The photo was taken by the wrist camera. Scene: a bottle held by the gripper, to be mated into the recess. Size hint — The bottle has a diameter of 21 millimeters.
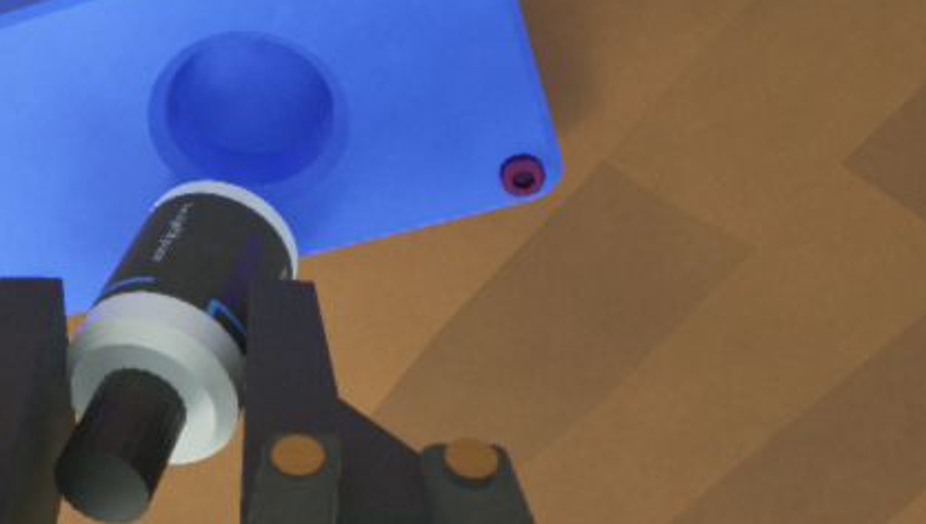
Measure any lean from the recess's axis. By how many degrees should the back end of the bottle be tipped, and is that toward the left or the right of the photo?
12°, toward the right.
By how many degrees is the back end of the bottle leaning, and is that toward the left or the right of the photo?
12°, toward the left.
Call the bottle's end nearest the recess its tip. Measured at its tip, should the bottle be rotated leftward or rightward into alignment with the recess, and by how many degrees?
Leftward, 12°
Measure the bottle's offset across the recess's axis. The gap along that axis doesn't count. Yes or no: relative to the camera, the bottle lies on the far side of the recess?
Yes
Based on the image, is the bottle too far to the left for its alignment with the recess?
Yes
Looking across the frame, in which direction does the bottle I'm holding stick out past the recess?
To the left.
